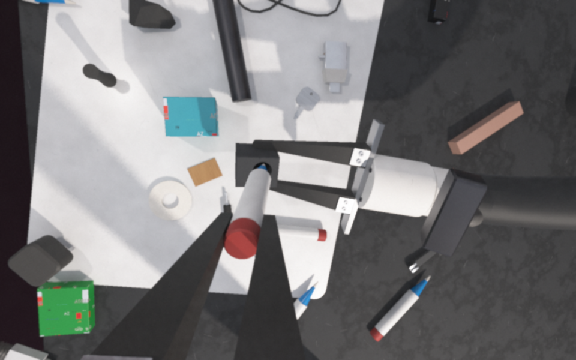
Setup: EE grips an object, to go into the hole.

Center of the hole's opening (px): [262, 170]
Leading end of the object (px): [263, 164]
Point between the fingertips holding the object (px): [248, 216]
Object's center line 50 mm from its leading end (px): [258, 184]
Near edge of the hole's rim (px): [260, 162]
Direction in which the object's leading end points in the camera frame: [0.01, -0.35, 0.94]
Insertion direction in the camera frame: [-0.17, -0.43, 0.88]
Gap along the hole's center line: 6 mm
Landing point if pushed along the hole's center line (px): [263, 162]
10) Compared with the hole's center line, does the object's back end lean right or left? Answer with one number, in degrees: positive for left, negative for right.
+9
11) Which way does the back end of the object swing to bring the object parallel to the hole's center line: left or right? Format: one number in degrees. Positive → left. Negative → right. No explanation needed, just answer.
-9
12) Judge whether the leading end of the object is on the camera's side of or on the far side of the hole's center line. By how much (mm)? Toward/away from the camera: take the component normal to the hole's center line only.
Camera's side, 8 mm
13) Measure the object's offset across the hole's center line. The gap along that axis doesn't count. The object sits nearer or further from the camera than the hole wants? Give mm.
Nearer, 8 mm.
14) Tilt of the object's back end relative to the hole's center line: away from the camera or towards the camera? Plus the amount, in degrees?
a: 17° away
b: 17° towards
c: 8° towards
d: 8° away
c
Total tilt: 12°
